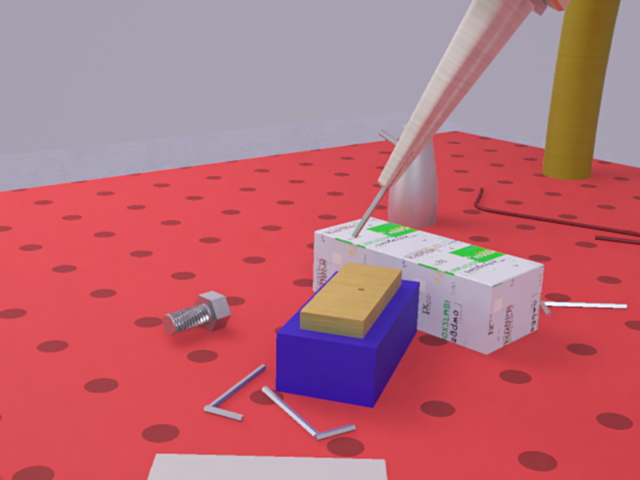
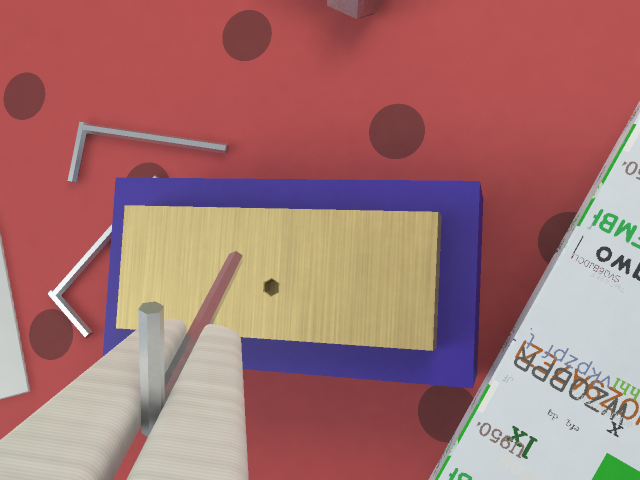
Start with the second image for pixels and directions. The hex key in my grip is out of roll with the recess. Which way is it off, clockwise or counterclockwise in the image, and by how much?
Clockwise, by 7.5°.
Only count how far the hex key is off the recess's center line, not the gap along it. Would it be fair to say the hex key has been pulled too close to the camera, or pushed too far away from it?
pulled
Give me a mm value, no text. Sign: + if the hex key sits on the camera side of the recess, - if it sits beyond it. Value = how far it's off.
0.9
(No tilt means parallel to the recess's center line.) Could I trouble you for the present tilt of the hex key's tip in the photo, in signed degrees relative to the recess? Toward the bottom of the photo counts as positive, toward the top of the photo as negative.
-28.2°
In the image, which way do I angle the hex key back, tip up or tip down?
Tip down
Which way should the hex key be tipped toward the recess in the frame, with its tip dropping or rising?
dropping
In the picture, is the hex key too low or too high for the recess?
It's too high in the picture.
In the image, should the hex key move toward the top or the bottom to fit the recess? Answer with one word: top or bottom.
bottom
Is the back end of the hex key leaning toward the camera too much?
Yes
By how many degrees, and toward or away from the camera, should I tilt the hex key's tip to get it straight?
10.6 degrees, toward the camera.
